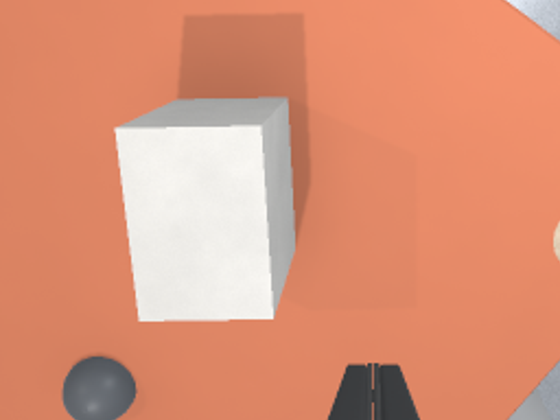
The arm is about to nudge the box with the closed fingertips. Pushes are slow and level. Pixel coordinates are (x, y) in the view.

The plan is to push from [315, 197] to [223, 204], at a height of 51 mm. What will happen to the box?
It slides along with almost no turn.
